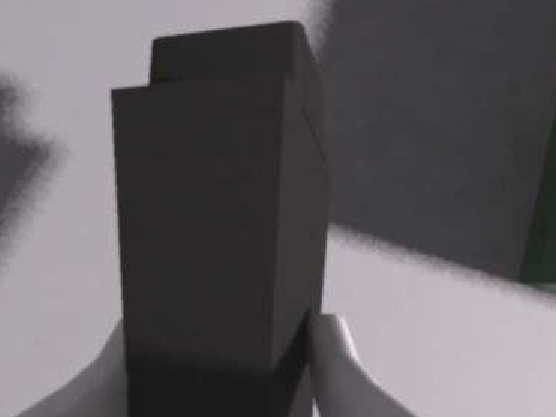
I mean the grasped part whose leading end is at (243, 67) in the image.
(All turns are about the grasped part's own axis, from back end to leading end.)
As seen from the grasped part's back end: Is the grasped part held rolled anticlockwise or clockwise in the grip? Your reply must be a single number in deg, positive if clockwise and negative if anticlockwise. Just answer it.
-14
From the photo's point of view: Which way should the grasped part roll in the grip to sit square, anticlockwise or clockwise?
Clockwise
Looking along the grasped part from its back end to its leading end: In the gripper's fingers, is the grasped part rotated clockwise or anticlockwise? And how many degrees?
Anticlockwise, 14°
